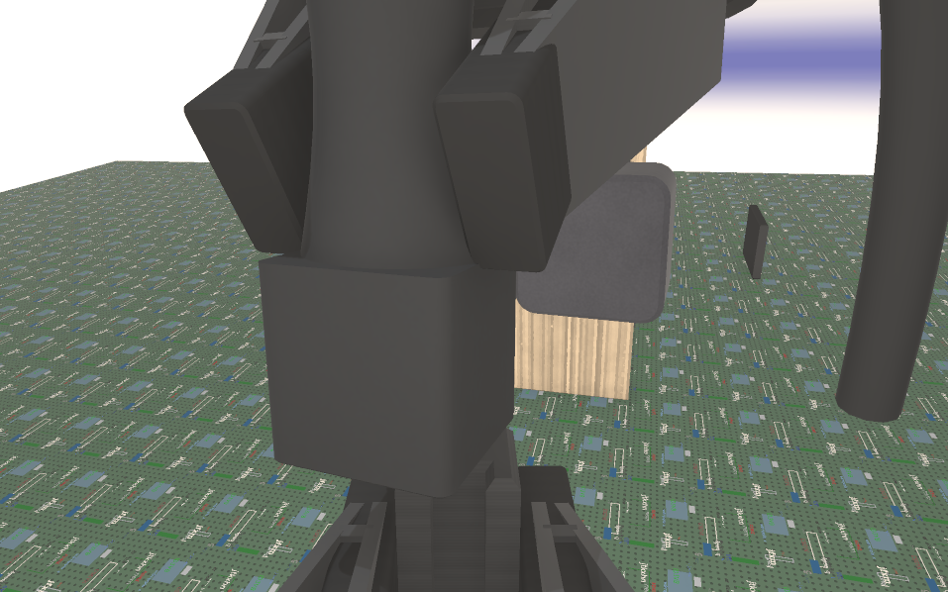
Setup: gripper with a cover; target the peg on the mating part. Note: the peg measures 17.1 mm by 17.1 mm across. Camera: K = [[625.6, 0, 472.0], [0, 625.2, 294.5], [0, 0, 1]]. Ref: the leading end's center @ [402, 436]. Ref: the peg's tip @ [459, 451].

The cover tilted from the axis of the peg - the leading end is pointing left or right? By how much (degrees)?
0°

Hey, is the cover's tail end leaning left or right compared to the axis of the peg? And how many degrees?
0°

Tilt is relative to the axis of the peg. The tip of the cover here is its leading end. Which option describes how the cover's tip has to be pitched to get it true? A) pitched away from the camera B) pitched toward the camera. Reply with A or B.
A

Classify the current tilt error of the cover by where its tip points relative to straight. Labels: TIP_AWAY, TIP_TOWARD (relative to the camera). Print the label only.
TIP_TOWARD

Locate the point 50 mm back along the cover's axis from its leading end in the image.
[390, 23]

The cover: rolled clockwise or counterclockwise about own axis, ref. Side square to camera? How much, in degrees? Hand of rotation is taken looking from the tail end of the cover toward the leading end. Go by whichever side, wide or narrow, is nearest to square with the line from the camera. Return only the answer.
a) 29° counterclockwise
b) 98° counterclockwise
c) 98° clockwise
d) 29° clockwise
d

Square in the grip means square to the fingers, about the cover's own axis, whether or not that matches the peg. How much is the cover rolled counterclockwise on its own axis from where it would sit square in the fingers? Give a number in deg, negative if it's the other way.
0

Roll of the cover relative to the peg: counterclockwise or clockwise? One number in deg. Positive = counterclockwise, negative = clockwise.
-22

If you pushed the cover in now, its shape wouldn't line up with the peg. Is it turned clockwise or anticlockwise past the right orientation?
It's turned clockwise past it.

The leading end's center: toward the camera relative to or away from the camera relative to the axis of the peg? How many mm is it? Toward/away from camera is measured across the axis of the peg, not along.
Toward, 9 mm

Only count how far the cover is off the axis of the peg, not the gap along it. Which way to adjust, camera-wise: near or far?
Far.

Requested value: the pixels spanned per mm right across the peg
6.8

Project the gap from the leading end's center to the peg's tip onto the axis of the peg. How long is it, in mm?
7 mm

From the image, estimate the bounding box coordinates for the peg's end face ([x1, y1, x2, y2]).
[404, 427, 511, 478]

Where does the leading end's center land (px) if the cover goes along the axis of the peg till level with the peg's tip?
[404, 487]

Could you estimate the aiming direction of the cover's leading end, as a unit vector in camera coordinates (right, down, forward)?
[0.00, 0.97, 0.24]

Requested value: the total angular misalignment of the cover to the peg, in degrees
2°
